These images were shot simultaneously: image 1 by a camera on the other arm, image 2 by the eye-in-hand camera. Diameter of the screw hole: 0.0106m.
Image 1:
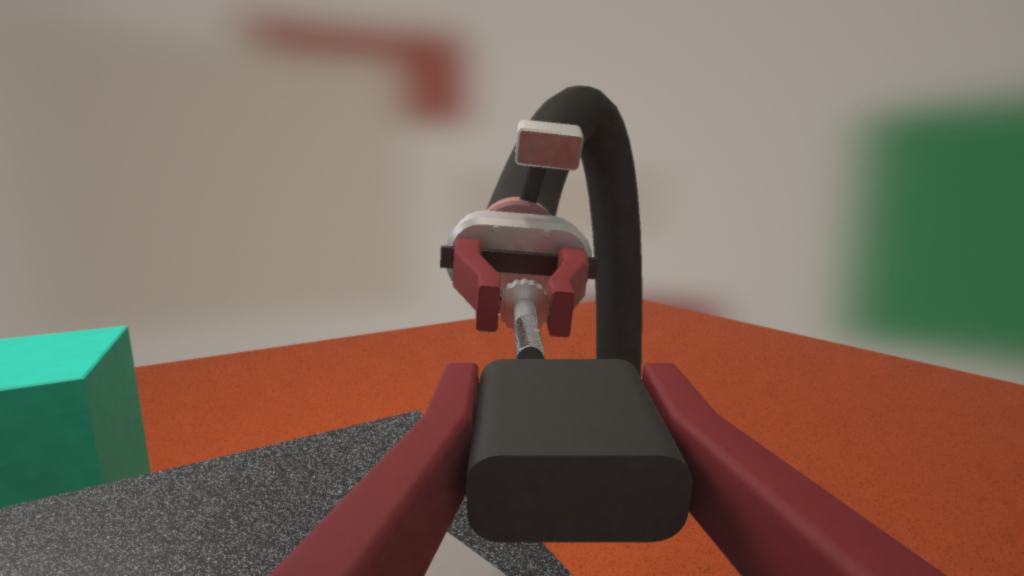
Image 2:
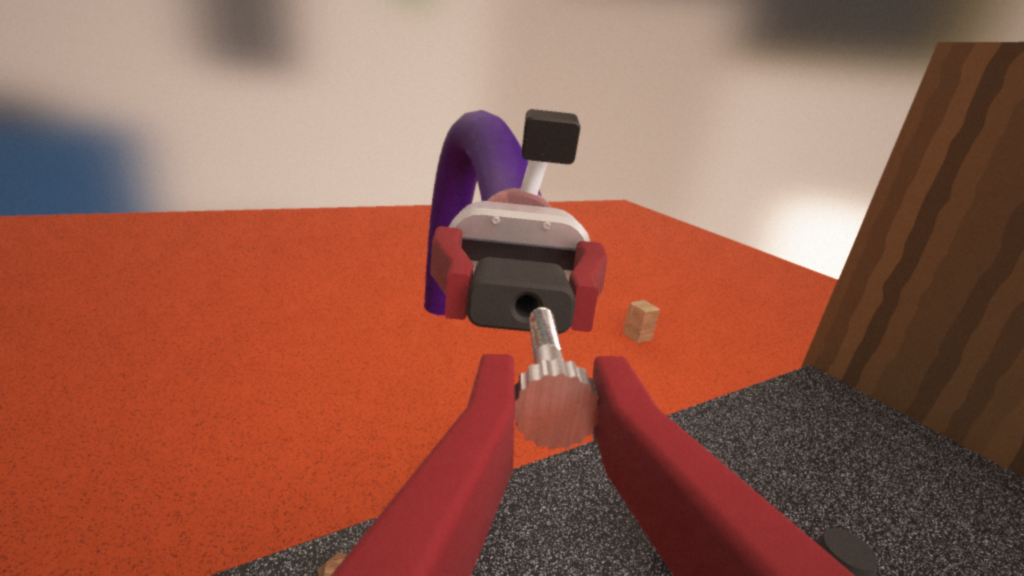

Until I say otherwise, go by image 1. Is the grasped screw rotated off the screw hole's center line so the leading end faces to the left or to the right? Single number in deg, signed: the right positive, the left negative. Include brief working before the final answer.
Leading end at (530, 359)
50 mm back along its center line: (525, 313)
If it were straight, that would be at (526, 307)
The difference has a component of 1.8 px to the left
At about 2.27 px/mm, that's 1.8 / 2.27 = 0.8 mm
Its tail end leans asin(0.8 / 50) = 1° that way, so its leading end points to the right
Answer: 1
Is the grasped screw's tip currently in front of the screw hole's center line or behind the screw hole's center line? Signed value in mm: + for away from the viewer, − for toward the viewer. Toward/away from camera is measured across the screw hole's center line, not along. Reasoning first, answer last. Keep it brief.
Image 1: leading end at (530, 359), screw hole at (549, 388)
Image 2: leading end at (541, 318), screw hole at (526, 307)
Let g be the gap along the axis, d the offset away from image 1's camera, and s the offset to the right in image 1
s ≈ -5.0 mm
In image 1 it looks 10.4 mm out along the axis: 0.5 g - 0.86 d - 0.03 s = 10.4
In image 2 it looks 4.9 mm out along the axis: 0.31 g + 0.9 d - 0.3 s = 4.9
Solving: g = 17.0 mm, d = -2.1 mm
Answer: -2.1
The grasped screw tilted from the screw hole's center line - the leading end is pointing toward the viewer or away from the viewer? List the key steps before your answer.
Leading end at (530, 359)
50 mm back along its center line: (525, 313)
If it were straight, that would be at (526, 307)
The difference has a component of 5.6 px away from the viewer
At about 2.13 px/mm, that's 5.6 / 2.13 = 2.6 mm
Its tail end leans asin(2.6 / 50) = 3° that way, so its leading end points toward the viewer
Answer: toward
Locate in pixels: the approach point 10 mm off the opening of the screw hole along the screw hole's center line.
(547, 372)
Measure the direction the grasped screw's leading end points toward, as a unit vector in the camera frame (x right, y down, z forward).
[0.01, 0.26, -0.97]
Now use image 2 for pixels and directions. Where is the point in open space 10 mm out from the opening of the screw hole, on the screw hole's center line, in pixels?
(527, 315)
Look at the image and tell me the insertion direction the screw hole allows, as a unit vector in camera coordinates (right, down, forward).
[0.00, -0.27, 0.96]
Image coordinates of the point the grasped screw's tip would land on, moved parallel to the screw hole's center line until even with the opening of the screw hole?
(539, 305)
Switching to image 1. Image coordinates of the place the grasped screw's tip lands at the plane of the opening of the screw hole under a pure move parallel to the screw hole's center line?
(532, 384)
